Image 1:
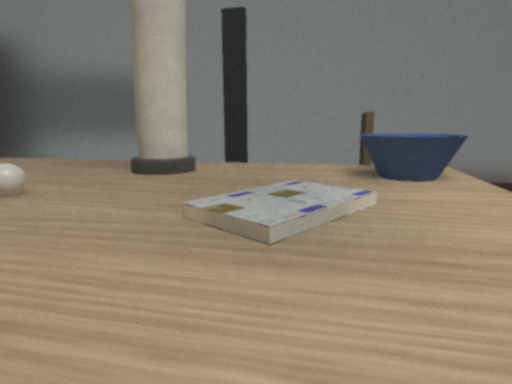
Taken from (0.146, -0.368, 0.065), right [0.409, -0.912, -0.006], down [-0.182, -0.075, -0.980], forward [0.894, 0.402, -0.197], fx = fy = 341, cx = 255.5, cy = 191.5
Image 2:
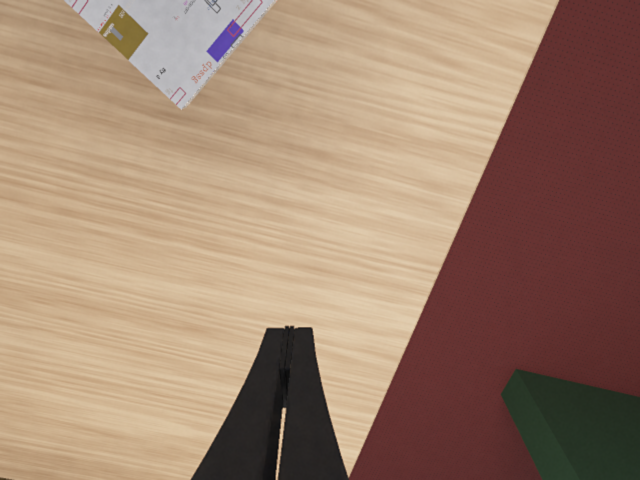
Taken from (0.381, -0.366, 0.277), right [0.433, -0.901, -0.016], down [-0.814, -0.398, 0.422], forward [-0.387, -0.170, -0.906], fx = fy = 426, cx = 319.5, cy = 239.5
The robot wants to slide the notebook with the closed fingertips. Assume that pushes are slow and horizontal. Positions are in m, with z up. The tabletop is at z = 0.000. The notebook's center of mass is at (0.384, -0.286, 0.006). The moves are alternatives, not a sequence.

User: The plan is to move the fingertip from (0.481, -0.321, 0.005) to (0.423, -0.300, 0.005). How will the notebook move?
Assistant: It slides along with almost no turn.

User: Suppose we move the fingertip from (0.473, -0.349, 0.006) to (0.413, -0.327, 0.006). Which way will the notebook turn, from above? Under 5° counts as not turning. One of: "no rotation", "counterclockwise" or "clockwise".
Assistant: clockwise

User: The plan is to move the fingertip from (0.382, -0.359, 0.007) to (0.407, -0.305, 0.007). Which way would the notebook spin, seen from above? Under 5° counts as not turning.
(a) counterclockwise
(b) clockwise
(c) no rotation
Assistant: a

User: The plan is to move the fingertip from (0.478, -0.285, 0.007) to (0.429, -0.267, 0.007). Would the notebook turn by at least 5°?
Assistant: Yes

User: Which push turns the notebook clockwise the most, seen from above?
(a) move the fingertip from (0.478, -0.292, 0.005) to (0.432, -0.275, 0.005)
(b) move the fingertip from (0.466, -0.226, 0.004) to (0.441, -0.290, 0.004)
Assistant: (b)
